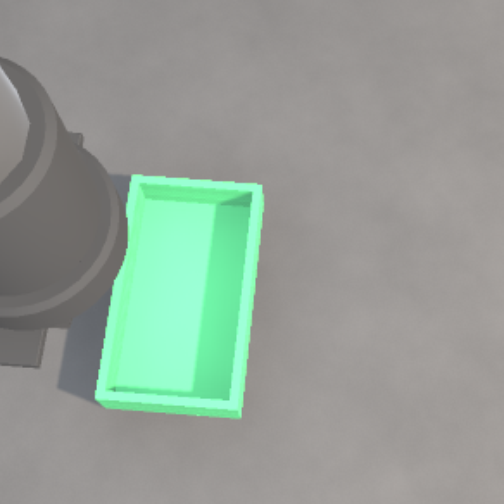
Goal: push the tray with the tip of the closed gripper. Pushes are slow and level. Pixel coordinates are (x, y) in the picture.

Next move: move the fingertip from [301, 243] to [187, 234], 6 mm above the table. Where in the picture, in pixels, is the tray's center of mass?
[186, 296]

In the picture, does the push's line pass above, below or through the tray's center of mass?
Above it

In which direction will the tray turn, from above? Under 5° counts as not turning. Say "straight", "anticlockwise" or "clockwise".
anticlockwise
